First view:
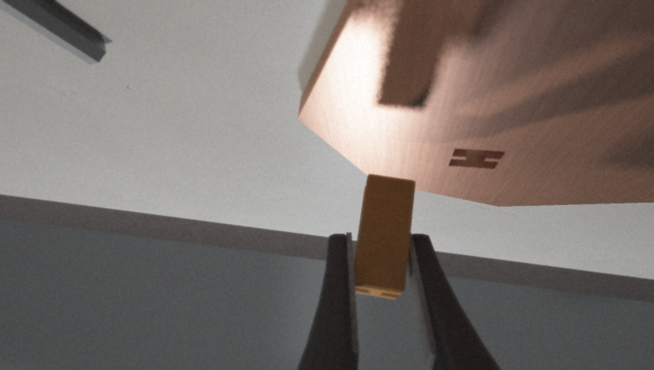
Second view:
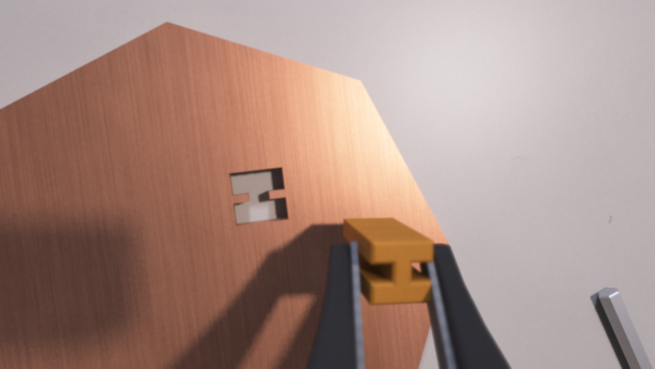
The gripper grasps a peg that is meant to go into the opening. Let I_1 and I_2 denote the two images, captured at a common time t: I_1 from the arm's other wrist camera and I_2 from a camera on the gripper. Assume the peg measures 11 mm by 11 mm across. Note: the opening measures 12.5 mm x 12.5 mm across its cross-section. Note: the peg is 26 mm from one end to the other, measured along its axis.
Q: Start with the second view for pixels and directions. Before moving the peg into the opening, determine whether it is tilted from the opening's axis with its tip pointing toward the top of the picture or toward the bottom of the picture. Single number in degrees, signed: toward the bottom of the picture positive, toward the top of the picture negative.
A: -4

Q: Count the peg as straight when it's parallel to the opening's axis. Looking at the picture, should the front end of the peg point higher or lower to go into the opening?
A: lower
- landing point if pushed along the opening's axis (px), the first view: (392, 135)
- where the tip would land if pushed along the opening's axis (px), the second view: (357, 235)
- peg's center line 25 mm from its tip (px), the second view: (401, 272)
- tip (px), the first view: (388, 184)
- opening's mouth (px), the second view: (258, 196)
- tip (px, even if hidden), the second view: (367, 242)
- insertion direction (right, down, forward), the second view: [-0.12, -0.03, 0.99]
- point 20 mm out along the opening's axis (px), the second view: (258, 202)
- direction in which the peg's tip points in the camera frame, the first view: [0.16, -0.92, 0.36]
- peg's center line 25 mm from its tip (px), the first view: (376, 288)

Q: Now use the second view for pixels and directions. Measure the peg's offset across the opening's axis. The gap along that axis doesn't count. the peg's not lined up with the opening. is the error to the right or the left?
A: to the right
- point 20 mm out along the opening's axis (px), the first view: (474, 232)
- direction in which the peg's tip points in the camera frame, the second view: [-0.16, -0.10, 0.98]

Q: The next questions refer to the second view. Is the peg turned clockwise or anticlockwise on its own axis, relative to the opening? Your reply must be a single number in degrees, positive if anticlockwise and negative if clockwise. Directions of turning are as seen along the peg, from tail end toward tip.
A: -7
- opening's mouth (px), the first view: (475, 159)

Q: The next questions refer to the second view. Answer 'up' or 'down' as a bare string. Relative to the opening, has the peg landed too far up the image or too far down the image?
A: down

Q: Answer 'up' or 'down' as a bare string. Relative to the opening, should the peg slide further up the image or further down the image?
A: up

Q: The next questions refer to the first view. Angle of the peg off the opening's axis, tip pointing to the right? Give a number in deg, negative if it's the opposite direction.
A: 2

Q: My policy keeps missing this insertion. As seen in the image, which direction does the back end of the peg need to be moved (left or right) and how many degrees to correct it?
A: Right, 2 degrees
